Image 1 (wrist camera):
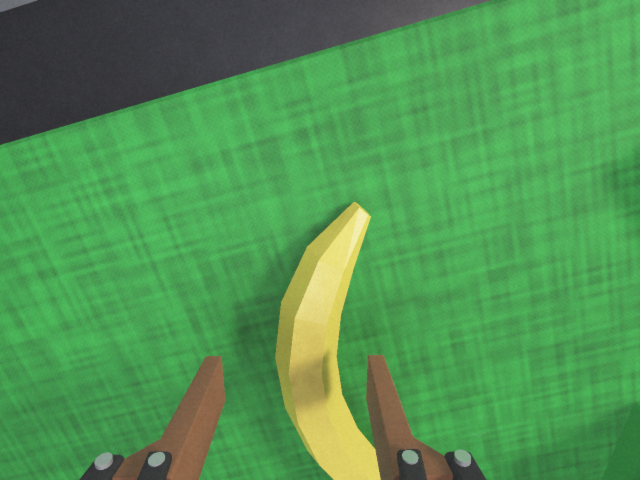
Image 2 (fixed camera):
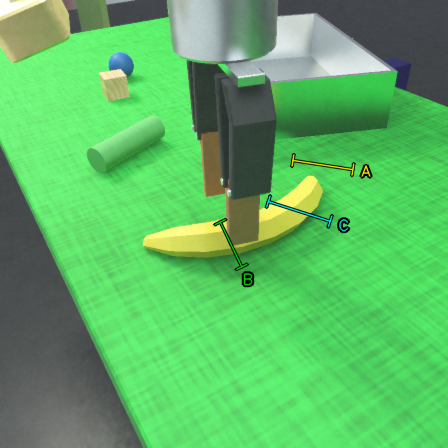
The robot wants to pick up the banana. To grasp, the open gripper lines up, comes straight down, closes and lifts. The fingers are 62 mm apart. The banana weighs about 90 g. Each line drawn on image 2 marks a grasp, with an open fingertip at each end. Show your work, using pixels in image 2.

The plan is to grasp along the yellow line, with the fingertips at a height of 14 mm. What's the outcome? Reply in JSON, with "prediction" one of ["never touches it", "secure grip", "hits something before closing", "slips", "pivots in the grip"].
Open fingertips: [292, 160] and [352, 169]
Way in: clear.
Between the pads: nothing. They close 16 mm to the side of it.
Answer: {"prediction": "never touches it"}
